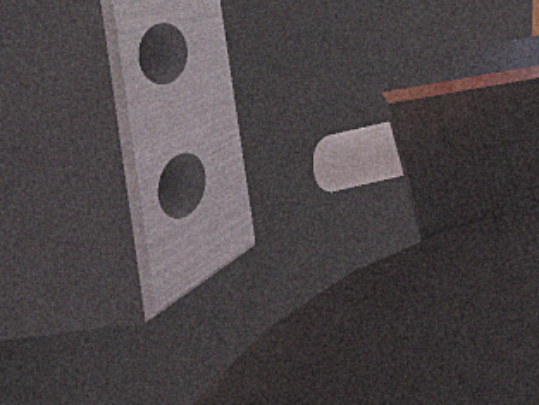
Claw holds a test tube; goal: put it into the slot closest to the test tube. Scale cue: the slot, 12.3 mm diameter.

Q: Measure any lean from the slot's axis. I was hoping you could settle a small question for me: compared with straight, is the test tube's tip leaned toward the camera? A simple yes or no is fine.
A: Yes
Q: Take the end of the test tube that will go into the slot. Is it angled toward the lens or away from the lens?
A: Toward the lens
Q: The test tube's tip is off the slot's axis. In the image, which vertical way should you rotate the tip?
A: Up
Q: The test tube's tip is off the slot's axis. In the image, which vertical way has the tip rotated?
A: Down
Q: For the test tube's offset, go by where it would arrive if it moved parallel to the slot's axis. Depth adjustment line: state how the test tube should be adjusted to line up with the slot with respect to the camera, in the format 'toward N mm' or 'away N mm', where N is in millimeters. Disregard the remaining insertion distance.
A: away 3 mm
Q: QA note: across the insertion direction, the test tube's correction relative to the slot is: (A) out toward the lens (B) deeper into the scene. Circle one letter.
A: B
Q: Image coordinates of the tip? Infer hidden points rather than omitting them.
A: (325, 164)
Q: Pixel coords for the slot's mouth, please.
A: (182, 185)
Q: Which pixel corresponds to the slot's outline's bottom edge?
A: (180, 218)
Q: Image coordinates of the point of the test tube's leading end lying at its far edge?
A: (337, 162)
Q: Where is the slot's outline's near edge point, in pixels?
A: (157, 188)
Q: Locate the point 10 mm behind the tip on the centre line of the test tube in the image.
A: (376, 152)
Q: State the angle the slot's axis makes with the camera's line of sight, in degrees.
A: 50°
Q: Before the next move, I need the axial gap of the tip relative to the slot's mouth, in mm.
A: 32 mm
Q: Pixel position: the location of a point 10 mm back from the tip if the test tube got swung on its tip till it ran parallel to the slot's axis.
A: (374, 157)
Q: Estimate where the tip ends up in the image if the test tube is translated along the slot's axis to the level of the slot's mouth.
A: (172, 186)
